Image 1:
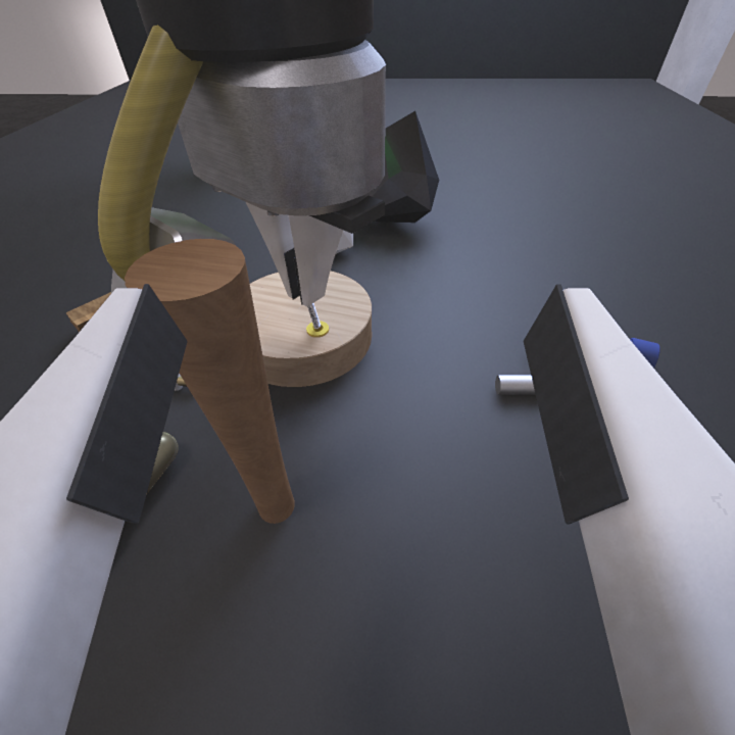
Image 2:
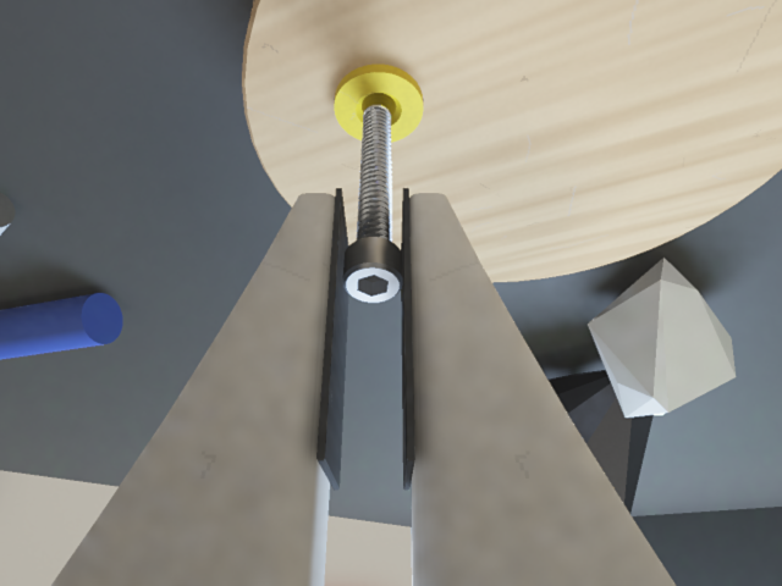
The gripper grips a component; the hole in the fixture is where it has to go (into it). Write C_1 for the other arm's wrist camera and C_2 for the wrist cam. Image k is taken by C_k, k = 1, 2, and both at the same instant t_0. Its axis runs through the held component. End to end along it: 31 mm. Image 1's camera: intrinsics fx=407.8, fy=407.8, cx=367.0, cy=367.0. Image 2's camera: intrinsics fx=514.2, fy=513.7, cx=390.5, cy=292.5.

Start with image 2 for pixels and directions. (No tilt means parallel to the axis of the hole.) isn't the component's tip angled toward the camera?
no
